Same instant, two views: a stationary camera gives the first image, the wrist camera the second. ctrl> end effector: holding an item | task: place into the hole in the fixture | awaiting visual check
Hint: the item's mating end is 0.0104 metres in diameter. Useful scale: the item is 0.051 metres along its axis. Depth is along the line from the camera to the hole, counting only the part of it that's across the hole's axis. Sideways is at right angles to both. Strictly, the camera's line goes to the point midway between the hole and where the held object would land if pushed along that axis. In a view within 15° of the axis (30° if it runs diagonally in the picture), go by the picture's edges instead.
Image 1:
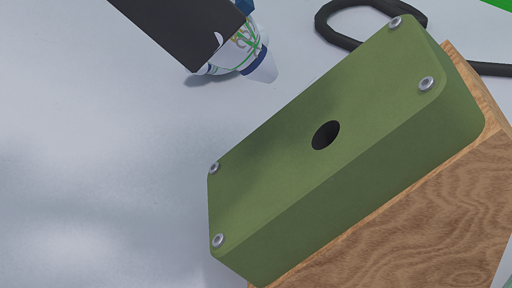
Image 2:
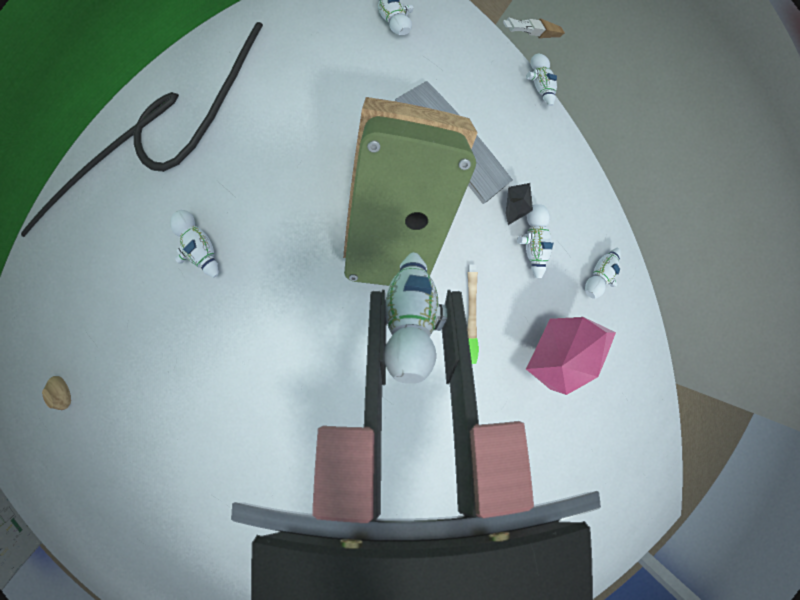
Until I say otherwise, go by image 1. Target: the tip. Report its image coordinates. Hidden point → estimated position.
(273, 77)
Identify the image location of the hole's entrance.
(325, 135)
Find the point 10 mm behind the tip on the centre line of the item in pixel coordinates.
(248, 56)
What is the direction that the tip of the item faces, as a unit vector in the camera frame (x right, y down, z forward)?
[0.70, 0.58, 0.42]
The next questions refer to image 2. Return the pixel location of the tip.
(413, 256)
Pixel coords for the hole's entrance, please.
(416, 221)
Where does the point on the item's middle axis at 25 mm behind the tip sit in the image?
(411, 308)
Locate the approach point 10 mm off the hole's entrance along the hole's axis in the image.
(417, 235)
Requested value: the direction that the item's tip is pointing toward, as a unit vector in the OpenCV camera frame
[0.05, -0.82, 0.57]
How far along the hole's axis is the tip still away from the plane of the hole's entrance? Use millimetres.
24.7 mm
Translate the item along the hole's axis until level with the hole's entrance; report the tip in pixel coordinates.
(411, 218)
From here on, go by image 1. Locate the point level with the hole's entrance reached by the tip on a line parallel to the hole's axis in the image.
(327, 127)
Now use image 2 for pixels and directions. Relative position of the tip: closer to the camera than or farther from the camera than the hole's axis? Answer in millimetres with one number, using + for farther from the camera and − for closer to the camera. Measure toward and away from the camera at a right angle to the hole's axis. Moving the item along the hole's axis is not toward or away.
-2.0
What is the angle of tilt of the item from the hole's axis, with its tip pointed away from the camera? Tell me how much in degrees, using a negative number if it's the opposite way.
-1
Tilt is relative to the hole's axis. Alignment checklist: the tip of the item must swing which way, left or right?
left
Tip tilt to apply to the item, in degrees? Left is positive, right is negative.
+4°
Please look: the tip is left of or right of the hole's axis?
left
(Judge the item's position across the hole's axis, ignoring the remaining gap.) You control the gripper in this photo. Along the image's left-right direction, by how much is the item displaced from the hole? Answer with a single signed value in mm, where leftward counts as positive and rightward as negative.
+2.2 mm
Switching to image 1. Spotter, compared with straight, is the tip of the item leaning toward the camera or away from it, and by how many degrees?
Toward the camera, 4°
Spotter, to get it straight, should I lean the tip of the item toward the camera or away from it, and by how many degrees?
Away from the camera, 4°
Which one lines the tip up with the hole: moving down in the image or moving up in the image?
down
